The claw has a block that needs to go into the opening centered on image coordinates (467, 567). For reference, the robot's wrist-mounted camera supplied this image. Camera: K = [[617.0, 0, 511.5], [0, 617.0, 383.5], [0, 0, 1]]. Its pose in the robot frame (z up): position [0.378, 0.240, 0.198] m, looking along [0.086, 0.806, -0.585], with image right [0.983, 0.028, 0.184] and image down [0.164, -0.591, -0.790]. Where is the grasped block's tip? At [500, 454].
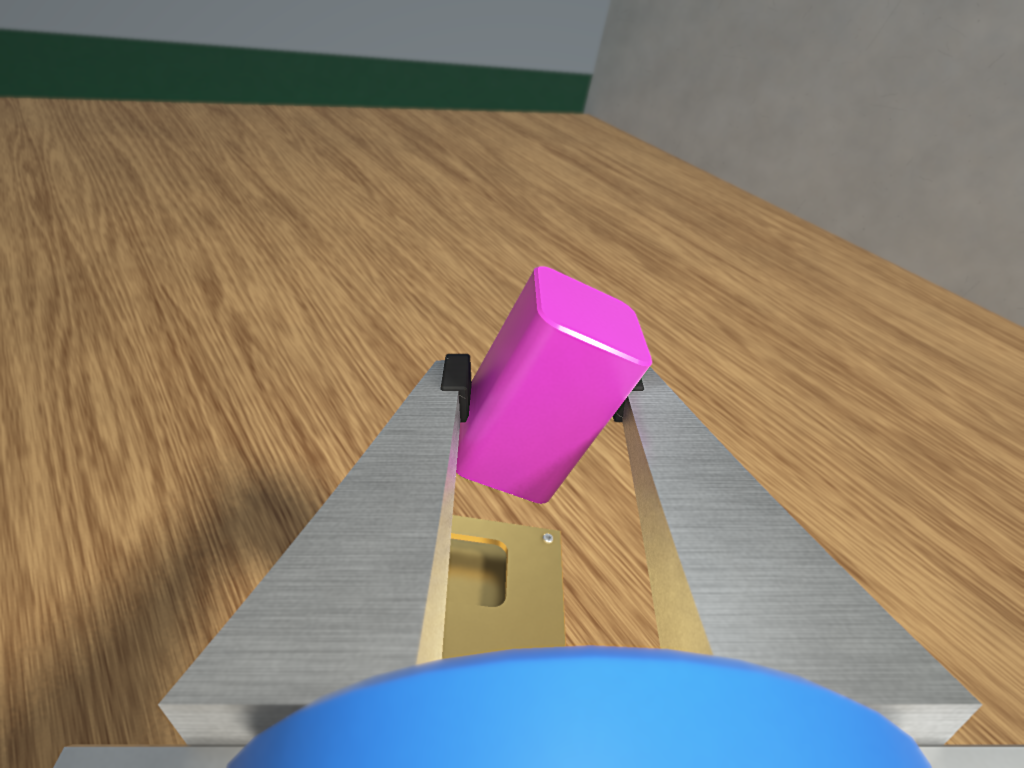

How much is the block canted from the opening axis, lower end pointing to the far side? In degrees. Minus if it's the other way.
-4
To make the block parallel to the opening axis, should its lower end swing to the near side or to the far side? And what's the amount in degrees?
4° to the far side
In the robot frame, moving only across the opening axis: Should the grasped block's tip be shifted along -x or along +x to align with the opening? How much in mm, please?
0.3 mm +x
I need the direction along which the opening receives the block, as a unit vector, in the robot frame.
[0.00, 0.00, -1.00]
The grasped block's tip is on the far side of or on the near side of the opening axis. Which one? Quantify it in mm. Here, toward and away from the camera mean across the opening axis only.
19.5 mm to the near side
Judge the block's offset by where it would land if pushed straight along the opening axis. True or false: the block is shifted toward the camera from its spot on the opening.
True
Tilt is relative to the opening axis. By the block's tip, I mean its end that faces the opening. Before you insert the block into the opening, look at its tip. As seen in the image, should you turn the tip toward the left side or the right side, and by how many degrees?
The right side, 16 degrees
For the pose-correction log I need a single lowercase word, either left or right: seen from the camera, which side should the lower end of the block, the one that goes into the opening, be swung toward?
right
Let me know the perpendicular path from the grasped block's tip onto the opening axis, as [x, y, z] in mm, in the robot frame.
[0.3, 19.6, 0.0]
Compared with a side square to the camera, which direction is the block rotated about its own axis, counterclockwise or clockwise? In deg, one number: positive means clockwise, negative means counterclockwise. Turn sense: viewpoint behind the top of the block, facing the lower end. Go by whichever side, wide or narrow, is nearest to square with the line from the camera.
-21
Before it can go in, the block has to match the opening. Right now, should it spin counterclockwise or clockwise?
clockwise
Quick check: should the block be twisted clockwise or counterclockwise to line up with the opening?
clockwise
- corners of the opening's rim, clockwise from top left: [432, 530], [508, 541], [505, 609], [421, 597]
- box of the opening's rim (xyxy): [421, 530, 508, 609]
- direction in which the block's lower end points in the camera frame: [-0.44, 0.73, 0.51]
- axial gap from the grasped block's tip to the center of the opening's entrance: 74.4 mm
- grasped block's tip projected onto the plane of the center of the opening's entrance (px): [461, 617]
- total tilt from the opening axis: 16°
